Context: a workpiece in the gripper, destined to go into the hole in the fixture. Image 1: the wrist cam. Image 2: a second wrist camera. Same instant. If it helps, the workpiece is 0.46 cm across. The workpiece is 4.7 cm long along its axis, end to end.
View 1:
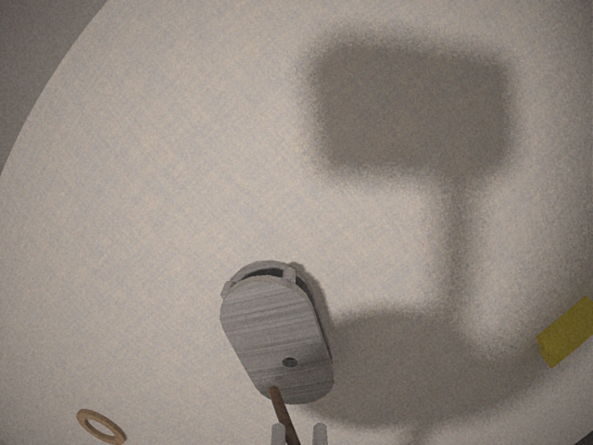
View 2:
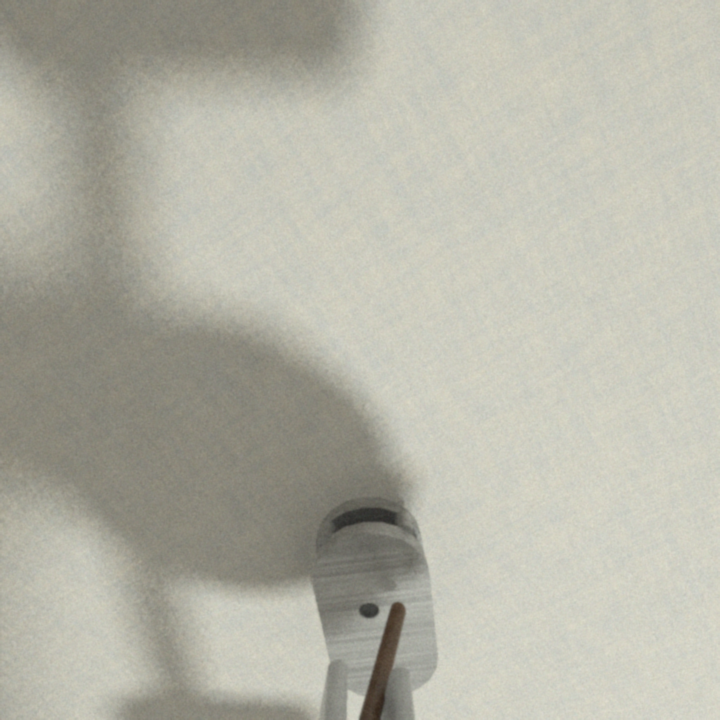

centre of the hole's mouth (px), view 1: (290,363)
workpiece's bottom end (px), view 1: (272,386)
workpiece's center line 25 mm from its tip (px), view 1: (290,434)
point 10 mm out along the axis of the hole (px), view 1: (289,381)
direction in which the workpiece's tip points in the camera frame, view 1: [-0.31, -0.33, 0.89]
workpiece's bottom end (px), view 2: (399,604)
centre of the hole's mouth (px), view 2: (369,611)
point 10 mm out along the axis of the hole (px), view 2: (370,642)
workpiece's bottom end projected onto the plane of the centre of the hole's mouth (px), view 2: (397,589)
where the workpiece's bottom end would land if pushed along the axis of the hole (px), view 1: (273,377)

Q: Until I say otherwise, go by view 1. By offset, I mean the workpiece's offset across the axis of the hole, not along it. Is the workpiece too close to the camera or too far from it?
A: Too far

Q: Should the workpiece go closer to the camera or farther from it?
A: Closer

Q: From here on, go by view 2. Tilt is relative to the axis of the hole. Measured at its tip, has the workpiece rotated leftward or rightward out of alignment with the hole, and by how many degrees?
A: Rightward, 19°

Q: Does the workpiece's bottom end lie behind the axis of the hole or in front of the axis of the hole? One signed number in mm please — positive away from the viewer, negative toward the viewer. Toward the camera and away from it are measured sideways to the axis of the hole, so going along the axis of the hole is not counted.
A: -7.8

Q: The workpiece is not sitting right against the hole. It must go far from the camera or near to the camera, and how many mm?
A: Far from the camera, by 7.8 mm.

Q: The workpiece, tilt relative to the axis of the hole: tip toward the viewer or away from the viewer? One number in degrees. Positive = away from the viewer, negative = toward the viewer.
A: 4
